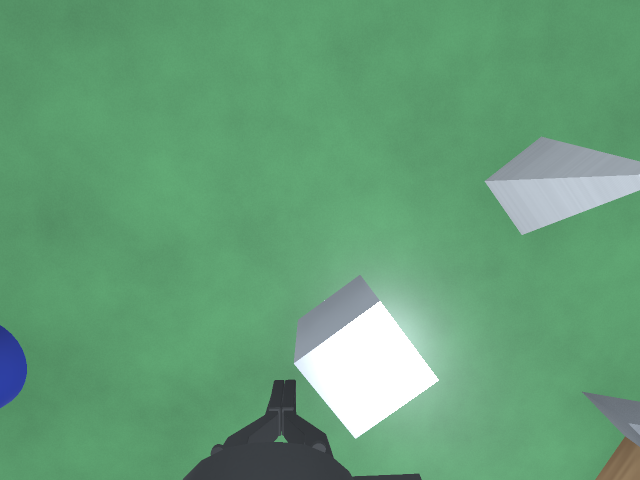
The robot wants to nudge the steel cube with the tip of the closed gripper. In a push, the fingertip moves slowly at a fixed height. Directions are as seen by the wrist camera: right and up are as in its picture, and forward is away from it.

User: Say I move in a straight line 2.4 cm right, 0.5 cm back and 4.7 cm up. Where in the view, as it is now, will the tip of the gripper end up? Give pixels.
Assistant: (327, 311)

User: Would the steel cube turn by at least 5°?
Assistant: Yes.

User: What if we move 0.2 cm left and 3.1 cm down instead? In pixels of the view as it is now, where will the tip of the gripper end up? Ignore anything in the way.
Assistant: (282, 446)

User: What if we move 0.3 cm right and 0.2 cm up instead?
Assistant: (289, 387)

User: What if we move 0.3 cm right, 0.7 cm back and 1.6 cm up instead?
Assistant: (288, 370)

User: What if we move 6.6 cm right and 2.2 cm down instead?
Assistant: (401, 430)
